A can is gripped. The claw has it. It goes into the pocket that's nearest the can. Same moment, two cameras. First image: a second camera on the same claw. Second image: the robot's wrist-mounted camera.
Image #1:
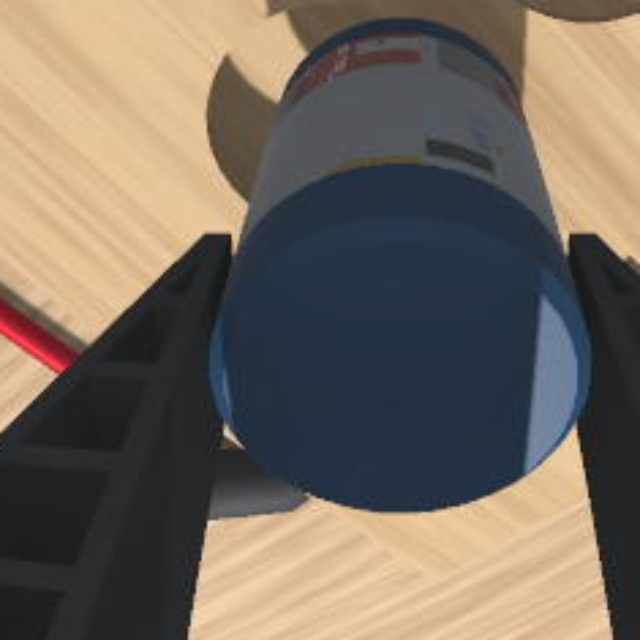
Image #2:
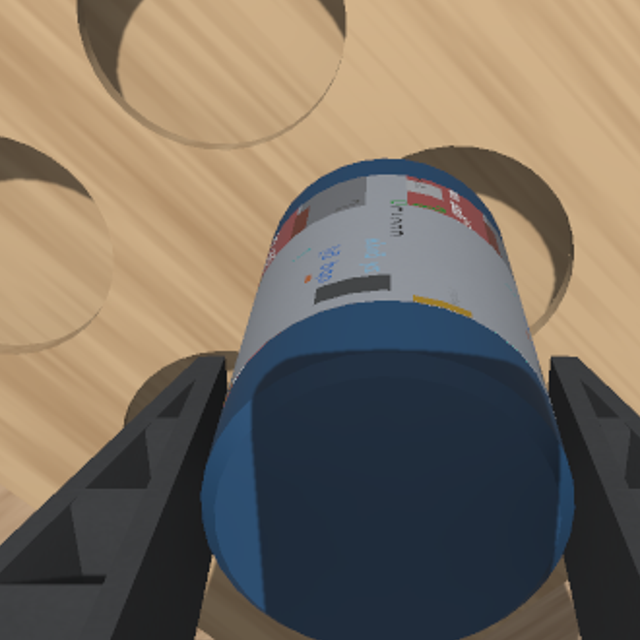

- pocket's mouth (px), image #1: [330, 125]
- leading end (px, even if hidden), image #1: [400, 132]
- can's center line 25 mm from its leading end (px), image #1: [400, 196]
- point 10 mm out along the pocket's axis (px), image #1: [327, 148]
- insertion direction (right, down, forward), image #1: [0.00, -0.41, 0.91]
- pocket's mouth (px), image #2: [453, 261]
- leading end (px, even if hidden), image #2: [387, 267]
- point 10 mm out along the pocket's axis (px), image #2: [457, 283]
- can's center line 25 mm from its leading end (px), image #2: [387, 329]
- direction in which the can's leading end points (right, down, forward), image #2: [0.00, -0.41, 0.91]
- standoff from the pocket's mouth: 3 mm
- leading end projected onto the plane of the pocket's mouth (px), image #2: [387, 261]
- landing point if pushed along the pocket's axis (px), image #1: [400, 126]
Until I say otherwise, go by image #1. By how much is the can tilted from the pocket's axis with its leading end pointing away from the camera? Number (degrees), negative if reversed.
0.0
